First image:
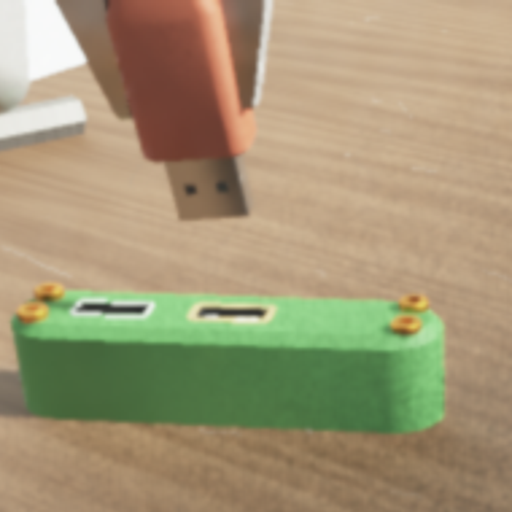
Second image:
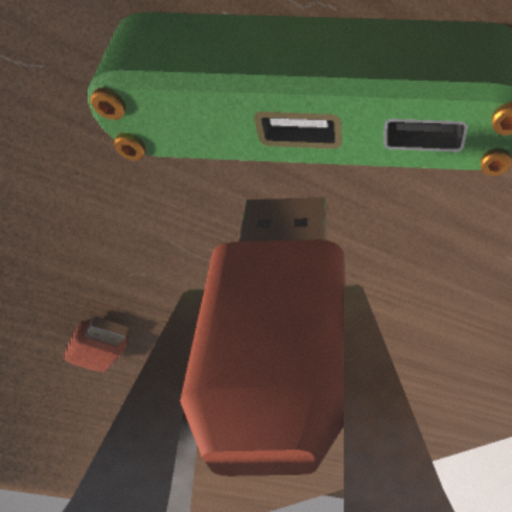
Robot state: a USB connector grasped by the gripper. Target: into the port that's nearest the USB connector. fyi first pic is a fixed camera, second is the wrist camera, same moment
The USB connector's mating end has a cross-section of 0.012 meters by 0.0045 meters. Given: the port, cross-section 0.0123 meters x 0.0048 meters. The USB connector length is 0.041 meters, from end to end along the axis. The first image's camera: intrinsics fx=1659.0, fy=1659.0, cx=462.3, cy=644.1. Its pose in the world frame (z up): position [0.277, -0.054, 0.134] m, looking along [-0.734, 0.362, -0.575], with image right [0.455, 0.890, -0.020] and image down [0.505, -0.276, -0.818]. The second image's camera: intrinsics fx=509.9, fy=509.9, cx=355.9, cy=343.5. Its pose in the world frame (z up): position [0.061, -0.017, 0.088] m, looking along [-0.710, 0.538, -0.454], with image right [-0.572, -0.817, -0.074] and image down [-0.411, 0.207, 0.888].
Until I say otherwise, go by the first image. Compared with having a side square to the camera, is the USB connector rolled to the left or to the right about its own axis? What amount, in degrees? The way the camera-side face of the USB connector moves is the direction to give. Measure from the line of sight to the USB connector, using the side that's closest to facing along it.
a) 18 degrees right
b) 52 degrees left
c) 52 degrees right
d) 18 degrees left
d

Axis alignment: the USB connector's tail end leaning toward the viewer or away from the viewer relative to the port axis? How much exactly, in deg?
7 degrees toward

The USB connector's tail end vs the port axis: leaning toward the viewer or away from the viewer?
toward
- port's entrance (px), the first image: [232, 312]
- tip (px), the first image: [216, 213]
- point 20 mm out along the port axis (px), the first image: [220, 200]
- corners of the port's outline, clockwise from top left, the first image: [200, 306], [270, 308], [264, 319], [193, 317]
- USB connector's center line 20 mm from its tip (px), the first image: [188, 98]
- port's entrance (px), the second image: [298, 130]
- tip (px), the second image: [287, 209]
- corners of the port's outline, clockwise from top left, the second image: [260, 117], [334, 120], [335, 143], [265, 140]
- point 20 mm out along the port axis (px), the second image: [282, 222]
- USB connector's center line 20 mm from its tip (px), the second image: [276, 310]
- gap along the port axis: 18 mm
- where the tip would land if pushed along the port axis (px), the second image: [301, 127]
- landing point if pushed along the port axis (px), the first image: [227, 314]

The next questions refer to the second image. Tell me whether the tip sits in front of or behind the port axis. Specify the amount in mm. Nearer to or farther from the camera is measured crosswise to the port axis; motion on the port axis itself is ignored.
1 mm in front

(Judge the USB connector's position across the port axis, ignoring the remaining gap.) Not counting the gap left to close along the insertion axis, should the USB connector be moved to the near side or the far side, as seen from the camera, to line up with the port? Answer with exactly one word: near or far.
far
